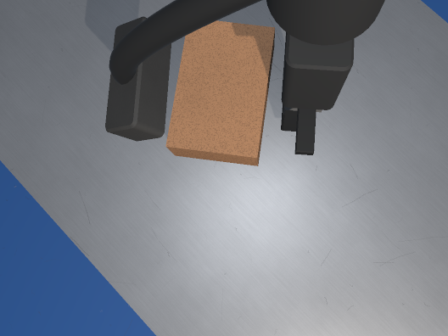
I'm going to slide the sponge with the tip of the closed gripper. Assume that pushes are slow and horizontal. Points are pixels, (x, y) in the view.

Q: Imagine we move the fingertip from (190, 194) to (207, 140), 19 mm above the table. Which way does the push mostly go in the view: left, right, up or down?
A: up

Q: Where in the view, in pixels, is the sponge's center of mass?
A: (223, 92)

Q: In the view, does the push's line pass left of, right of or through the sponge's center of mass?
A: Through it

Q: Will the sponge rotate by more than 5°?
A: No.
